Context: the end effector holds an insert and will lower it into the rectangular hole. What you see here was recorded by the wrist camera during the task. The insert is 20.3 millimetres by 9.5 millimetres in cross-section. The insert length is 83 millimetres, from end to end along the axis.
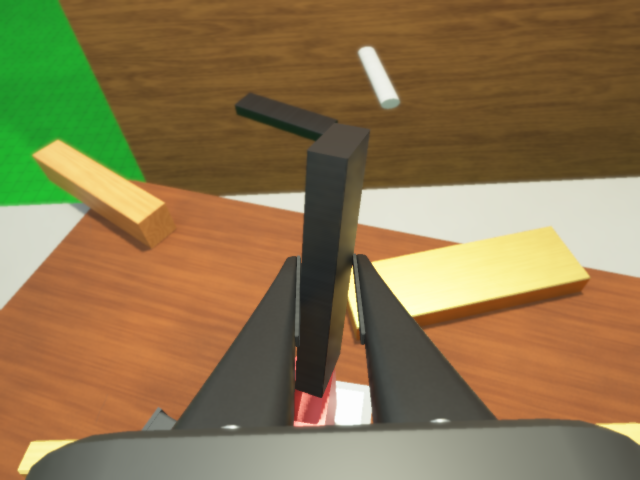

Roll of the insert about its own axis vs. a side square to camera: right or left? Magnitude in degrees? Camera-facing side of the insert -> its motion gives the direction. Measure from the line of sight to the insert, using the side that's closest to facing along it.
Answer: 15° left
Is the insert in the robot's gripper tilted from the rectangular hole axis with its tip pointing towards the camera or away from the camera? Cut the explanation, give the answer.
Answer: towards
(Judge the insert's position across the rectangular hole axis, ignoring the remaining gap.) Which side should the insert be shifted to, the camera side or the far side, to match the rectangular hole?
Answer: The camera side, 2.6 mm.
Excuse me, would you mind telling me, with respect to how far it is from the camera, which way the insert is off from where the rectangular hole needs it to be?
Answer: Too far from the camera
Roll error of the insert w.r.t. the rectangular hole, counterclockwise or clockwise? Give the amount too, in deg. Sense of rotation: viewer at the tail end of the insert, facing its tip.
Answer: 9° clockwise
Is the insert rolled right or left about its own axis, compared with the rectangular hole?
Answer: left
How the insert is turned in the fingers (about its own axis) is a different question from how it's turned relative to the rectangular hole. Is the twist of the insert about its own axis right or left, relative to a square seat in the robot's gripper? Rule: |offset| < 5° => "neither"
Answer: left
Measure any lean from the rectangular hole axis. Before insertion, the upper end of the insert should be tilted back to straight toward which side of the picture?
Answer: Left
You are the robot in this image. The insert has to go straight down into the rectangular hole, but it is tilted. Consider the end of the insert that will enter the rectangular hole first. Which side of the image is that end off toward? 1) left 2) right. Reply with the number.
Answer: 1
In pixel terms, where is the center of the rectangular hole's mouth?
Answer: (308, 391)
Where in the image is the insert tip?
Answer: (318, 370)
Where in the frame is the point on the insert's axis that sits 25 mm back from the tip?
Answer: (323, 317)
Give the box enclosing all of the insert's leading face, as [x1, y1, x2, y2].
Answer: [294, 345, 340, 398]
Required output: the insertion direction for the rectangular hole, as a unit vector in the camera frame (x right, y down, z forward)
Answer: [0.06, 0.64, 0.76]
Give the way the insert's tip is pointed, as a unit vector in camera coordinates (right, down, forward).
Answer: [-0.06, 0.82, 0.56]
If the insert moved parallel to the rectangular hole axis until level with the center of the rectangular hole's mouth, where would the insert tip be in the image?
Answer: (320, 382)
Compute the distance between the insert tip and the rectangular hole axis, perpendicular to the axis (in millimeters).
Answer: 5.2
